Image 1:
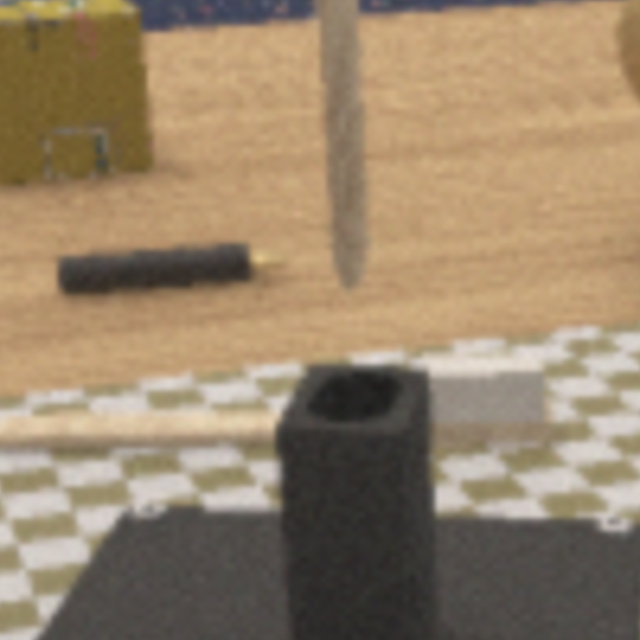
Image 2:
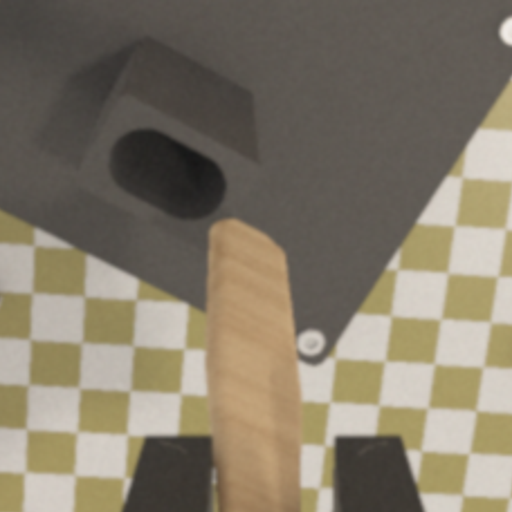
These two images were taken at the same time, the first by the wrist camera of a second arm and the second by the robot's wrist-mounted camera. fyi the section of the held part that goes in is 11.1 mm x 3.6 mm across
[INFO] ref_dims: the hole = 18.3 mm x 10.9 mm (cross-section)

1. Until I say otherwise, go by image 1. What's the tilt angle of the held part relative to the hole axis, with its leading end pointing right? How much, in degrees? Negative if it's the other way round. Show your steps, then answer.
Leading end at x=352, y=282
30 mm back along its center line: x=340, y=43
If it were straight, that would be at x=340, y=43
The difference has a component of 0.2 px left
At about 8.2 px/mm, that's 0.2 / 8.2 = 0.0 mm
Its tail end leans asin(0.0 / 30) = 0° that way
So: 0

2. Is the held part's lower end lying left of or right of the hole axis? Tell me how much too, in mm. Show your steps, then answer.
Leading end at x=352, y=282, hole at x=354, y=396
Gap along the axis ≈ 11.1 mm
Pushed straight in, it lands at x=357, y=364
Its miss has a component of 3.9 px right
Scale that way ≈ 7.77 px/mm
Offset = 3.9 / 7.77 = 0.5 mm
So: Right, 0.5 mm

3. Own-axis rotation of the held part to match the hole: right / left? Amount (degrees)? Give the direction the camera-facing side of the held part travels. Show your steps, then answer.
Across its leading end, its midline runs from x=344, y=282 to x=361, y=282
Matched to the hole, that would run from x=344, y=282 to x=361, y=282
So it's rolled about 0°
So: 0°

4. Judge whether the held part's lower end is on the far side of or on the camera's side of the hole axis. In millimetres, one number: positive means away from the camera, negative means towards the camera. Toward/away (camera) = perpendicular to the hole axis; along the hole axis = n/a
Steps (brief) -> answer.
Image 1: leading end at x=352, y=282, hole at x=354, y=396
Image 2: leading end at x=247, y=233, hole at x=167, y=175
Let g be the gap along the axis, d the offset away from image 1's camera, and s the offset to the right in image 1
s ≈ 0.5 mm
In image 1 it looks 14.6 mm out along the axis: 0.94 g + 0.34 d = 14.6
In image 2 it looks 12.1 mm across the axis (right is positive): 0.99 d - 0.17 s = 12.1
Solving: g = 11.1 mm, d = 12.3 mm
So: +12.3
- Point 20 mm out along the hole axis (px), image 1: x=346, y=241
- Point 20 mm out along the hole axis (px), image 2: x=158, y=230
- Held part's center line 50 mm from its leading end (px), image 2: x=257, y=464
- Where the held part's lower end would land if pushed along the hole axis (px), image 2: x=245, y=202
